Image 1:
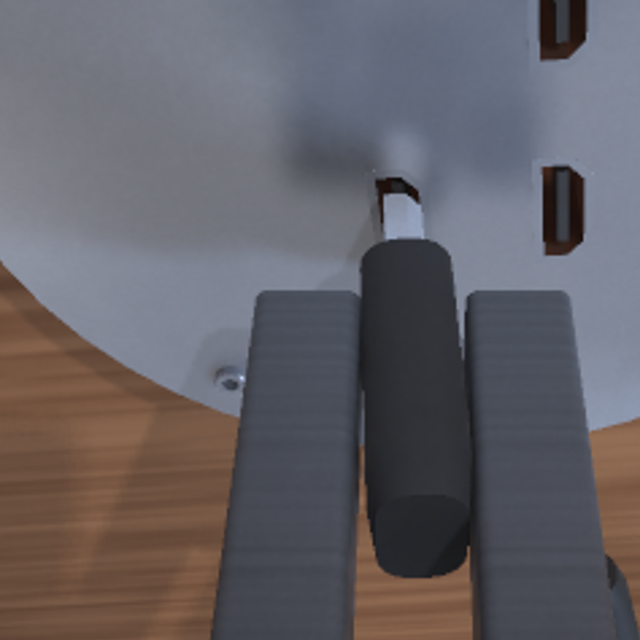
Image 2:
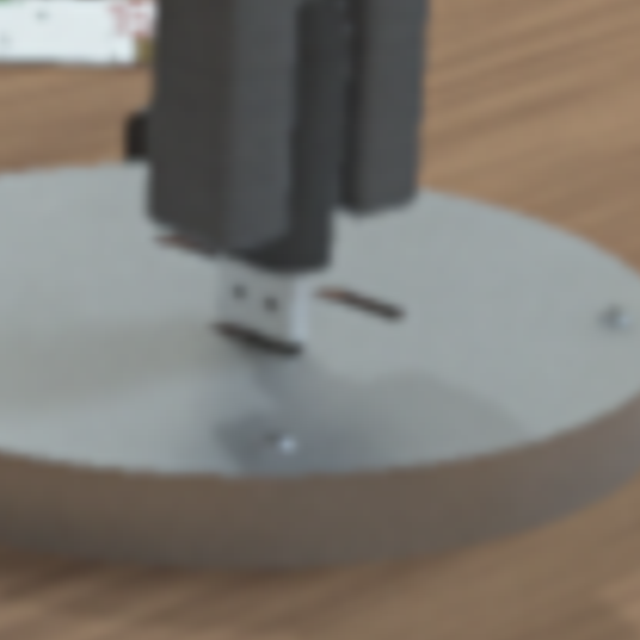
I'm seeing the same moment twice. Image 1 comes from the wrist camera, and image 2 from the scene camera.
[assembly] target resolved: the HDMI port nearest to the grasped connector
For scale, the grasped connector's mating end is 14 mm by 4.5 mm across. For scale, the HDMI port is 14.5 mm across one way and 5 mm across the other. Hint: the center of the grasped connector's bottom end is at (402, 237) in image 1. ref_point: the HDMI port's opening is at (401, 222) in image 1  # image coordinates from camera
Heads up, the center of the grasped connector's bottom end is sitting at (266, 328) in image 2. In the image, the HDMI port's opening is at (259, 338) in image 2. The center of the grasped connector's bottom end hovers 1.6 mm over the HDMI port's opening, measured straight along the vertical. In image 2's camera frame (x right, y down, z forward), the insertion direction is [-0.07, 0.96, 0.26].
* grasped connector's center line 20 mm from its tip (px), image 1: (410, 357)
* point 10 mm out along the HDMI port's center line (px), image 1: (401, 280)
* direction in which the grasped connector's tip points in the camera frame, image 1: [-0.05, -0.69, 0.72]
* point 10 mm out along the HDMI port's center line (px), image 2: (263, 262)
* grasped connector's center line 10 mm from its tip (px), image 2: (271, 251)
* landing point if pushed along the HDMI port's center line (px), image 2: (265, 340)
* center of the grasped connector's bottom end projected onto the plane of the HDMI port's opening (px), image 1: (402, 228)
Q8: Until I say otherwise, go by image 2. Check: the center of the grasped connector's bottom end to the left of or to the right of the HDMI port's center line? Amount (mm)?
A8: 0.7 mm right
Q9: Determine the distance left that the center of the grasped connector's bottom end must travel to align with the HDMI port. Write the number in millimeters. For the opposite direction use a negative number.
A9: 0.7
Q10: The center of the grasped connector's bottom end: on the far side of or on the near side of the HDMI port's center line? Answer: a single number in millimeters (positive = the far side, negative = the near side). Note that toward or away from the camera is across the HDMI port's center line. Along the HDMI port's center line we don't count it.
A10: -0.6
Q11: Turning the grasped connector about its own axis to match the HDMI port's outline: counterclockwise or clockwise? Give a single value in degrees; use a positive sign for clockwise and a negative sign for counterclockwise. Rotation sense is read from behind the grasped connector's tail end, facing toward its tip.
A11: -5.4
